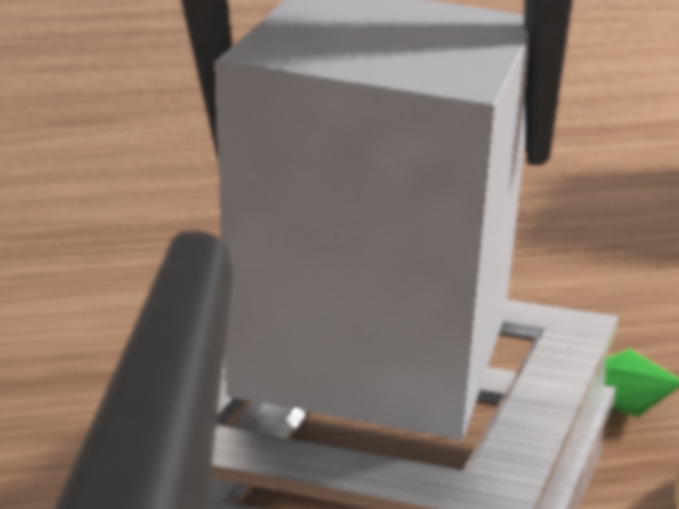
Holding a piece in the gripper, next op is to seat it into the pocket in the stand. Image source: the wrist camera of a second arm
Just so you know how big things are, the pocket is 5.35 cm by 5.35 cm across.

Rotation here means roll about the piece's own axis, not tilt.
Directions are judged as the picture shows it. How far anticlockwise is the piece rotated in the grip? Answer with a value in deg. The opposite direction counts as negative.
-23
